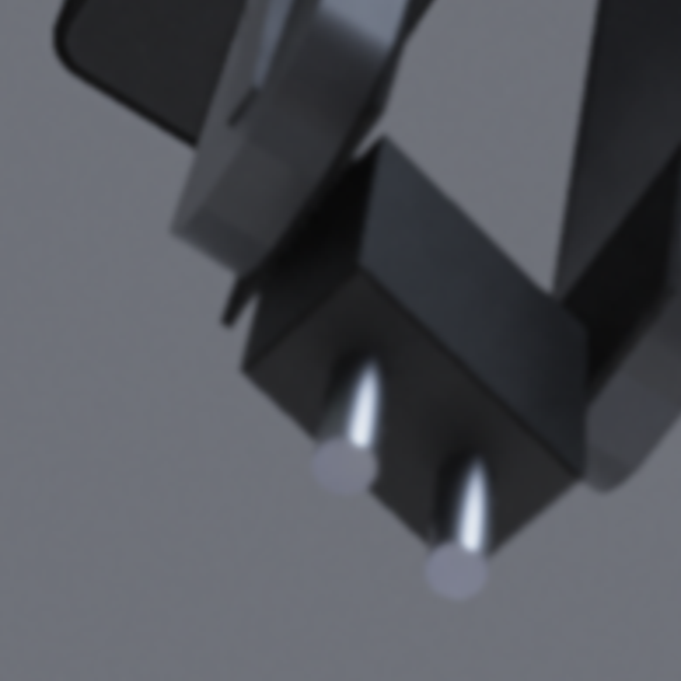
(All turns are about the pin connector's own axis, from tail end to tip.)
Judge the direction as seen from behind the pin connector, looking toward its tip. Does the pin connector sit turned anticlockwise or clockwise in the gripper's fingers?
Anticlockwise
